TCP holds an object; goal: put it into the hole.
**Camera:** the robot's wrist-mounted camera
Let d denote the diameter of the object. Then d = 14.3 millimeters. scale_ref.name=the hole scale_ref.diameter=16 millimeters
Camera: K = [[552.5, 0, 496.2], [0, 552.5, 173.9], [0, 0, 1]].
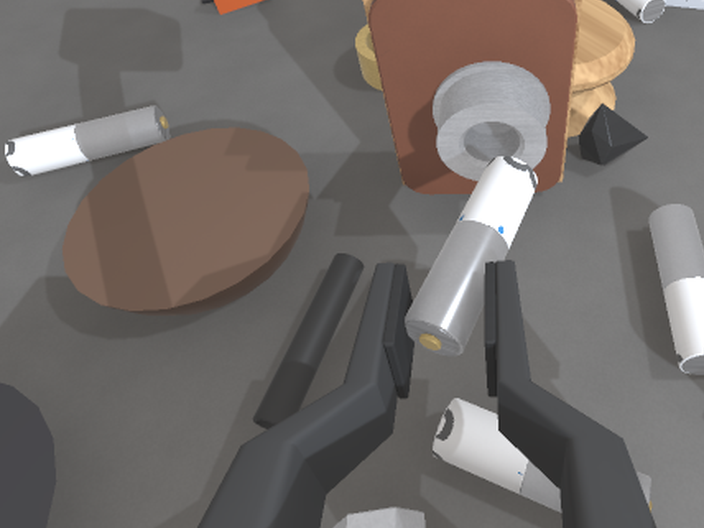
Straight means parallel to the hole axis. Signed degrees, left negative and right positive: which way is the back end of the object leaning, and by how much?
-22°

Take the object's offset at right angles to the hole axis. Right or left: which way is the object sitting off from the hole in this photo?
right

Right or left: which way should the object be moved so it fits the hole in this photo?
left

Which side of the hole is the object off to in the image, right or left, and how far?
Right, 5 mm
